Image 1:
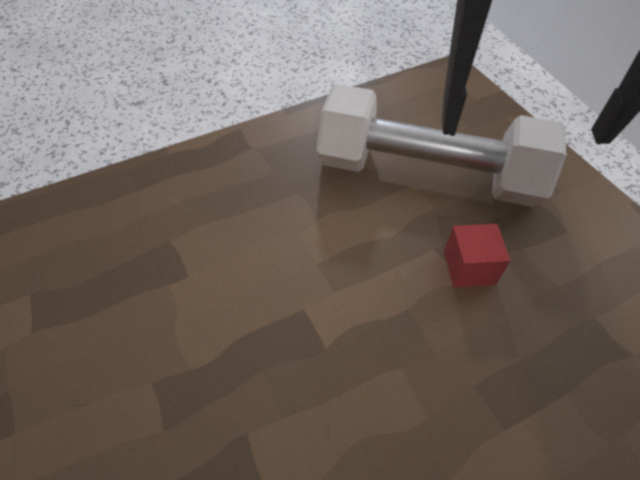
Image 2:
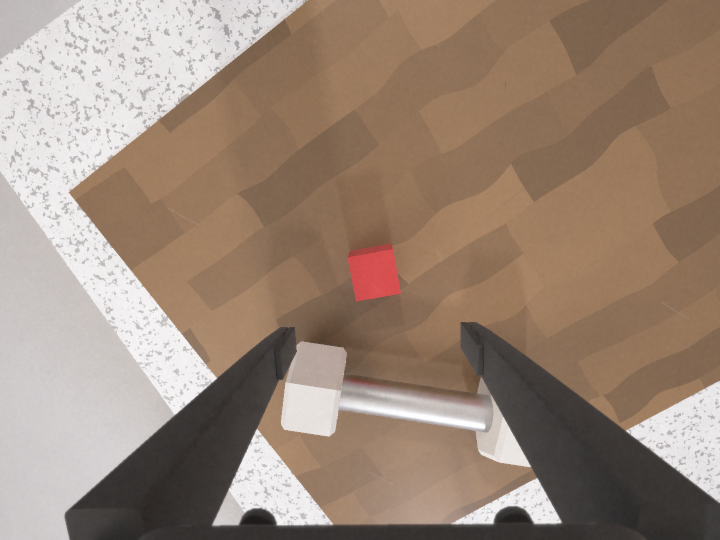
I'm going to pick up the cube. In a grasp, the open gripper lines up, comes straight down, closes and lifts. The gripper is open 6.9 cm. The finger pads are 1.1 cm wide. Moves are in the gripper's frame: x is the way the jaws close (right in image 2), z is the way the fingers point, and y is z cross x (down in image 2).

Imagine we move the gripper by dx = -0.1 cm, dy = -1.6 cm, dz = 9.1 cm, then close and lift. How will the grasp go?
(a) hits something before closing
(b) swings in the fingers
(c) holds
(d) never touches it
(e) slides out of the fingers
c
